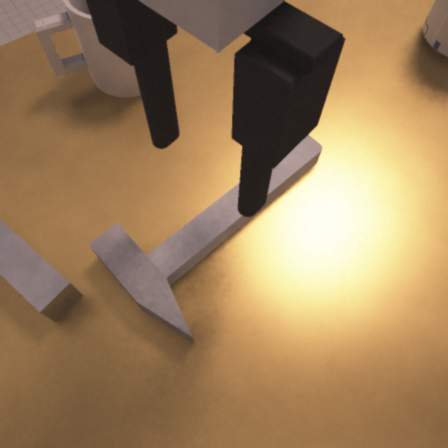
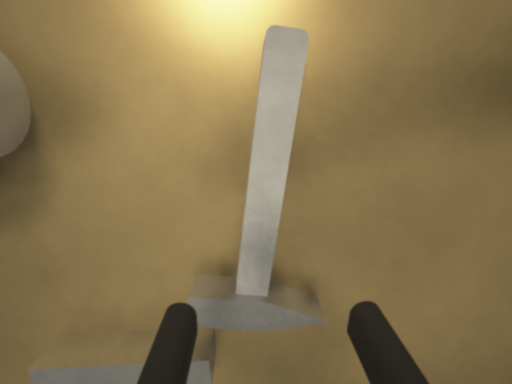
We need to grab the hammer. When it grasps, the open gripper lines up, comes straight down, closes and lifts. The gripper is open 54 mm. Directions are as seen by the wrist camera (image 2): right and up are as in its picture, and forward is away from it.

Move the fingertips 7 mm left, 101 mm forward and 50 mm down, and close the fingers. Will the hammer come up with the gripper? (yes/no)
no

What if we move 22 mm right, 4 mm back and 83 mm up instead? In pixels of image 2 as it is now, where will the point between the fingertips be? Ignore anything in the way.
(337, 83)

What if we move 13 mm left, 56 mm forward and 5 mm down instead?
(243, 281)

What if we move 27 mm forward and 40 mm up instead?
(269, 205)

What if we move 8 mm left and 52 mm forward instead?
(252, 273)
